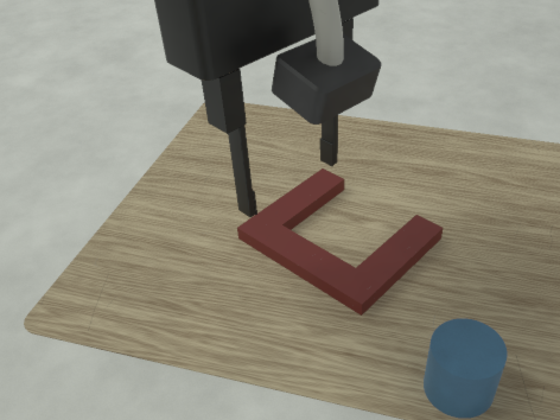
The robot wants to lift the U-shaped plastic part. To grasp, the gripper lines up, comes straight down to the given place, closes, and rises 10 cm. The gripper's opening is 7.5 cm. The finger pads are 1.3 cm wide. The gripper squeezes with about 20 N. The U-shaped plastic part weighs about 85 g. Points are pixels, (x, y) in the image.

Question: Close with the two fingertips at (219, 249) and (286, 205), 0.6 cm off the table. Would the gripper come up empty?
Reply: Yes
